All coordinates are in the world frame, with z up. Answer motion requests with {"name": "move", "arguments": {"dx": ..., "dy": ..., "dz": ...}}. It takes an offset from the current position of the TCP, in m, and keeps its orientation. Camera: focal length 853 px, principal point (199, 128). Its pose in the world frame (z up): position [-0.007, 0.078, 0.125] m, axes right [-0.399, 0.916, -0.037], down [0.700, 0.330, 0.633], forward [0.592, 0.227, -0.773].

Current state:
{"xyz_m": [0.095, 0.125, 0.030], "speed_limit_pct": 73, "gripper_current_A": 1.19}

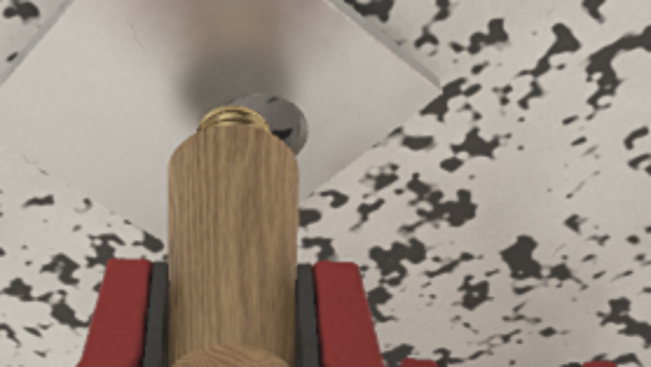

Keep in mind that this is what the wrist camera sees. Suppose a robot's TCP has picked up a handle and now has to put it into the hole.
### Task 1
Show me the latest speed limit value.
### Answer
73%
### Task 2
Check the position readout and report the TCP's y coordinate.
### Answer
0.125 m
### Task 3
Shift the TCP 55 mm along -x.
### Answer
{"name": "move", "arguments": {"dx": -0.055, "dy": 0.000, "dz": 0.000}}
